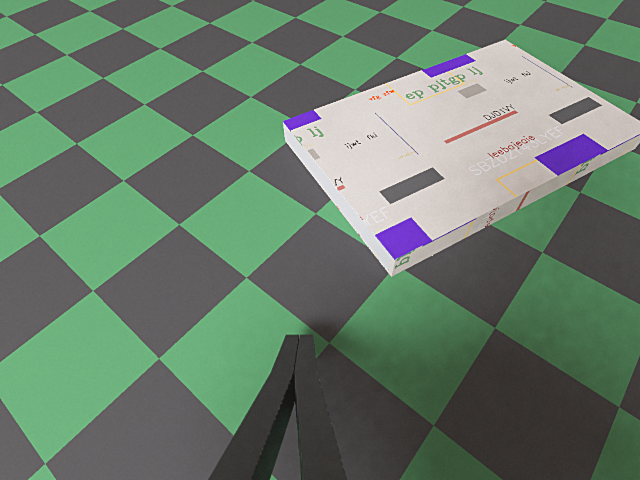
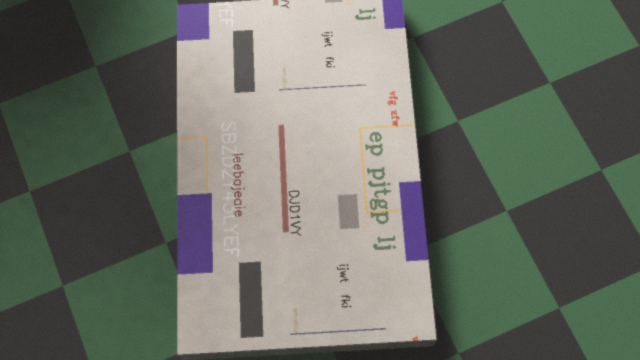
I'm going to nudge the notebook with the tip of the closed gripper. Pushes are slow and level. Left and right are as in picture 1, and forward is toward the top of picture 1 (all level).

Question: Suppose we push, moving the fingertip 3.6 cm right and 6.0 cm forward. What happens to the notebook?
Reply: It slides along with almost no turn.
